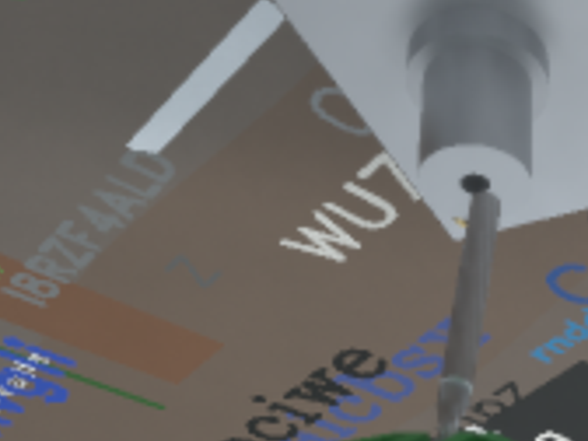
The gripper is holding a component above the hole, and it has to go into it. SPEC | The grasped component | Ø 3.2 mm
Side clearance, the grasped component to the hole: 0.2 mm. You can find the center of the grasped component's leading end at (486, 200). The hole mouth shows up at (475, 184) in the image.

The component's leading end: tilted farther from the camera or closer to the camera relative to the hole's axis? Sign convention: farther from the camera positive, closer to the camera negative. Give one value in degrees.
5
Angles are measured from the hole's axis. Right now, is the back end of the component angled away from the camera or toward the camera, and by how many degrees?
Toward the camera, 5 degrees
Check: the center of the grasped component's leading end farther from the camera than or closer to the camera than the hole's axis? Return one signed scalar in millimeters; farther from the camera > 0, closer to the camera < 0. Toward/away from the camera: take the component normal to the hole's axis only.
-9.5
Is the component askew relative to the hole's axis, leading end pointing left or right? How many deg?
Right, 5 degrees
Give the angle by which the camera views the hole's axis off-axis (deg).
49 degrees
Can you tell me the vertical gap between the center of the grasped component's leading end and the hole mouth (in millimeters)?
10.4 mm
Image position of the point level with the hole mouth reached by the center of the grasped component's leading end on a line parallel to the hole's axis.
(488, 126)
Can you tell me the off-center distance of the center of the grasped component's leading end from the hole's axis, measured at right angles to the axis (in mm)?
9.6 mm
